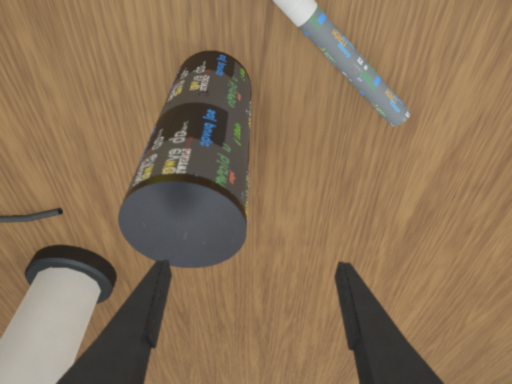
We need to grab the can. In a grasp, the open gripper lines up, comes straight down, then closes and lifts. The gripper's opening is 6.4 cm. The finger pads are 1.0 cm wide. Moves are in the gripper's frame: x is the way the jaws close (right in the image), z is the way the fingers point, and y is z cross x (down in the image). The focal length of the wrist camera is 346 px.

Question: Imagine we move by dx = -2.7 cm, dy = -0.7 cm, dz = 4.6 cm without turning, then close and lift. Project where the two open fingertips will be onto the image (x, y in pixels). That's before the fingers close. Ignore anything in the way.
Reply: (129, 176) and (265, 178)

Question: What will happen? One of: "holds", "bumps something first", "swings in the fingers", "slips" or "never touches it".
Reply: holds
